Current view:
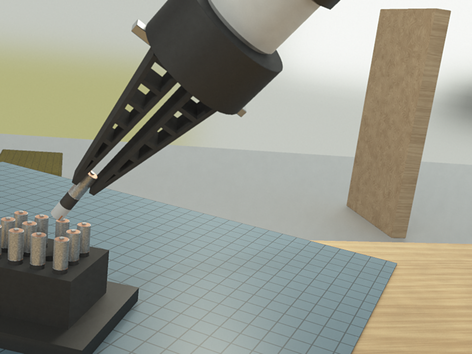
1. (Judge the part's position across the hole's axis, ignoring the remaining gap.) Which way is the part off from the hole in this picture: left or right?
right

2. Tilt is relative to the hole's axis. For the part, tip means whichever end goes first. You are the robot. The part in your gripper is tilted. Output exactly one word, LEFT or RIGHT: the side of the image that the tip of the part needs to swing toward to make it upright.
RIGHT

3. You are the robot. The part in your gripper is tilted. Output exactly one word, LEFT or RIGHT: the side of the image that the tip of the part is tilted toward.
LEFT

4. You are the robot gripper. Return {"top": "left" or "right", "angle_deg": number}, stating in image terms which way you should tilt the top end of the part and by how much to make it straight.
{"top": "left", "angle_deg": 31.8}

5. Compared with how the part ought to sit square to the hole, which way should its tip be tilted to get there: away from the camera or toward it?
Toward it

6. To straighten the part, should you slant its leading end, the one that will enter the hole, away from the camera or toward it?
toward
